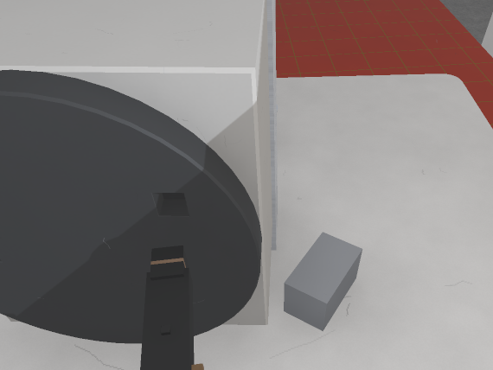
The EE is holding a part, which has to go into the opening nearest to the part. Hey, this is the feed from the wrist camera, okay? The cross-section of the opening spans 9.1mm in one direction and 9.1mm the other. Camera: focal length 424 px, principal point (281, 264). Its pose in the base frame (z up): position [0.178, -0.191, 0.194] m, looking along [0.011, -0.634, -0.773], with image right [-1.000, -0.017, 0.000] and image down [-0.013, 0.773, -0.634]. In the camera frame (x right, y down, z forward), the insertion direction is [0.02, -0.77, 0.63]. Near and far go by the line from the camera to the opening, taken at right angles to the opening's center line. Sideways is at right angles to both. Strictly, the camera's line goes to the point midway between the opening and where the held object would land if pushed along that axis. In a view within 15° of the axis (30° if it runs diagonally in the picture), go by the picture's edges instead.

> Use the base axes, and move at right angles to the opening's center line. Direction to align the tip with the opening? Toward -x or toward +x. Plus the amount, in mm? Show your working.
Move to the right ≈ -3.5 mm, along [-0.94, 0.00, -0.35]
Move further from the camera ≈ -7.8 mm, along [0.35, 0.00, -0.94]
x: -3.5 × -0.94 + -7.8 × 0.35 = 0.6 mm
Answer: +x, 0.6 mm
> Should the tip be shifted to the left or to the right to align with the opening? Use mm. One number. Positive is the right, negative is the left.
-3.5
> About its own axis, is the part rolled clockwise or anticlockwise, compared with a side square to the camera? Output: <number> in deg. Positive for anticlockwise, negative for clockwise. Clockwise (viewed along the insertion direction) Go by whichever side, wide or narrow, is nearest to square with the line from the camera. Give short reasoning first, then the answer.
Across its tip, its midline runs from (156, 258) to (185, 254)
Square to the camera, that would run from (155, 255) to (185, 256)
So it's rolled about 12° anticlockwise
Answer: +12
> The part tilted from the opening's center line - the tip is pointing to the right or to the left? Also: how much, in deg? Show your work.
Tip at (170, 256)
30 mm back along its center line: (168, 348)
If it were straight, that would be at (148, 349)
The difference has a component of 19.3 px to the right
At about 4.2 px/mm, that's 19.3 / 4.2 = 4.6 mm
Its back end leans asin(4.6 / 30) = 9° that way, so its tip points to the left
Answer: Left, 9°
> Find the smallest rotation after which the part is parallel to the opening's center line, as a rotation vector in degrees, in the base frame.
[0, 0, -9]
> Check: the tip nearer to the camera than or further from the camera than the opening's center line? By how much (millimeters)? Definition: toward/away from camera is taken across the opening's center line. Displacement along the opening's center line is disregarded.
Further, 7.8 mm
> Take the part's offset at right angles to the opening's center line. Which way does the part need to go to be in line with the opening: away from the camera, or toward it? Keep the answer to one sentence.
It needs to go toward the camera.
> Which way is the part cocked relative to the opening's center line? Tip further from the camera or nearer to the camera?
Further
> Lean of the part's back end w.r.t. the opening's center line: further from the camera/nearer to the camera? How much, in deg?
Nearer, 3°
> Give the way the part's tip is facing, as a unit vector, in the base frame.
[0.16, -0.99, 0.00]
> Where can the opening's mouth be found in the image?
(170, 205)
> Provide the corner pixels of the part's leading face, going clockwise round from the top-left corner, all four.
(152, 248), (182, 245), (187, 263), (159, 267)
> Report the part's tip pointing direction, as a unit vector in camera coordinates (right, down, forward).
[-0.15, -0.76, 0.63]
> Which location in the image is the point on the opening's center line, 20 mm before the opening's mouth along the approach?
(157, 257)
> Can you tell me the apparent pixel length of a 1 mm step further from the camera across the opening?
2.4
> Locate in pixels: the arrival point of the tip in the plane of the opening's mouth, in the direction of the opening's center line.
(178, 225)
